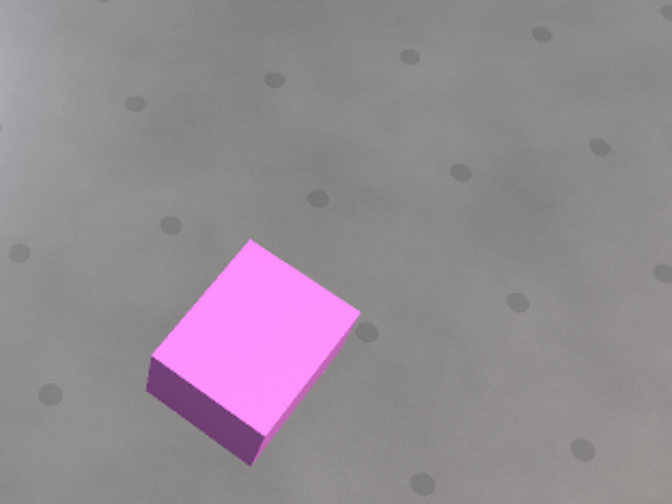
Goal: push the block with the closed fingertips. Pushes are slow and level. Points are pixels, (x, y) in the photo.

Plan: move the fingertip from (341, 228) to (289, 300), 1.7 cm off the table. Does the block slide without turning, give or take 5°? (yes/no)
yes
